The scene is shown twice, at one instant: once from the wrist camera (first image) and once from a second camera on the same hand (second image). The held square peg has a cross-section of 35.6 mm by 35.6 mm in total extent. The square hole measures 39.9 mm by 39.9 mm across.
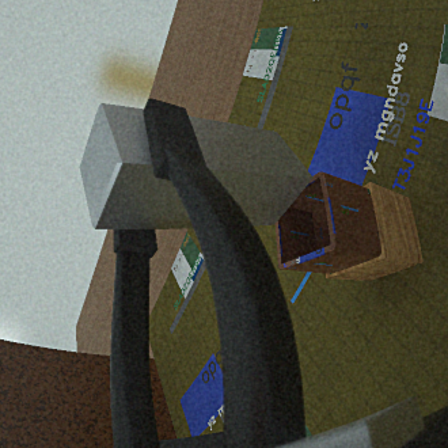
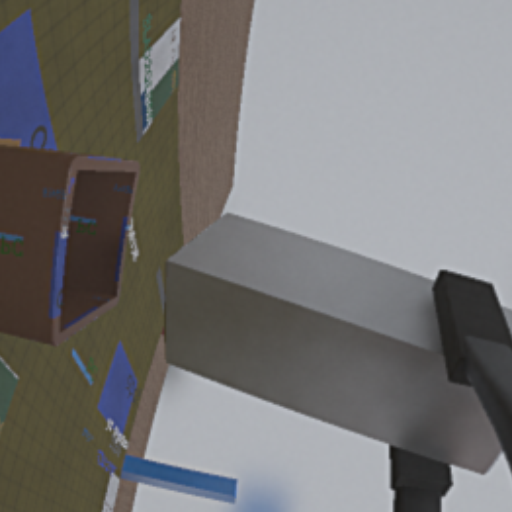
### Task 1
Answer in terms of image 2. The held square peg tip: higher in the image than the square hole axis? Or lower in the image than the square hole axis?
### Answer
lower

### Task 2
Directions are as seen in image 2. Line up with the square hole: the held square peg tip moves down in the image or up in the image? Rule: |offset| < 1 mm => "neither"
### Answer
up

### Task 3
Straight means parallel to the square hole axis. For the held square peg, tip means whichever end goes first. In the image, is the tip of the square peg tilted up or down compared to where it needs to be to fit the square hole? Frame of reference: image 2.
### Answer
up

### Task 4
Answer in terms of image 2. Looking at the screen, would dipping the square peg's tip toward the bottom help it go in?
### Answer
Yes

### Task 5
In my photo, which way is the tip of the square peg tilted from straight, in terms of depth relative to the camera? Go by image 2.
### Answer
Away from the camera

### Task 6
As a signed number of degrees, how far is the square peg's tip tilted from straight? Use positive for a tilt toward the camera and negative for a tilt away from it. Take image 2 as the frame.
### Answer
-11°

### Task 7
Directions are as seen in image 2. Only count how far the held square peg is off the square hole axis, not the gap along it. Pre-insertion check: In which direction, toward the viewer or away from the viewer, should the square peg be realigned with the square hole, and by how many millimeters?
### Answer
Toward the viewer, 20 mm

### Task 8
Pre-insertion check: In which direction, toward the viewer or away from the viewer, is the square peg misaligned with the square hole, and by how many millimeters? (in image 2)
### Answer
Away from the viewer, 20 mm

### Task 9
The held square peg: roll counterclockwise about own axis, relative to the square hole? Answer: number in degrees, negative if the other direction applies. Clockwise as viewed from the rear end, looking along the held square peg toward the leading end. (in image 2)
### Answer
20

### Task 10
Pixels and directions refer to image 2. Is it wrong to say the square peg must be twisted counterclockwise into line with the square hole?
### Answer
Yes
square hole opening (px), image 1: [301, 222]
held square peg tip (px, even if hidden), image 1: [277, 178]
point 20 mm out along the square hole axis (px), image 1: [276, 217]
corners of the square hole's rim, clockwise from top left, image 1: [276, 203], [319, 176], [330, 244], [281, 264]
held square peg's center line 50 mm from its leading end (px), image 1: [205, 173]
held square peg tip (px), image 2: [192, 284]
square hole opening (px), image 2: [98, 243]
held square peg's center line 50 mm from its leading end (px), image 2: [345, 337]
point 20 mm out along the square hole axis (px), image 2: [164, 256]
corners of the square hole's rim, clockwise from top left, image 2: [77, 170], [136, 171], [116, 296], [59, 333]
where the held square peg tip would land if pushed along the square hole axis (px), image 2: [117, 268]
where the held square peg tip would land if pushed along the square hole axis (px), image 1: [309, 187]

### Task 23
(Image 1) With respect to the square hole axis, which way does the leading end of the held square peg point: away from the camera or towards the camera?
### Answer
away

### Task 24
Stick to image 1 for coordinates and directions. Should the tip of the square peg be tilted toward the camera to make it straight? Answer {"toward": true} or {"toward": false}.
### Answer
{"toward": true}

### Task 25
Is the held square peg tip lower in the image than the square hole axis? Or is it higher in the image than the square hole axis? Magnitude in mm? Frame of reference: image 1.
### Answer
higher, 21 mm

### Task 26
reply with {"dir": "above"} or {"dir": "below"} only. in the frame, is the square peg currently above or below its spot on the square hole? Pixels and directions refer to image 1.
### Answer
{"dir": "above"}
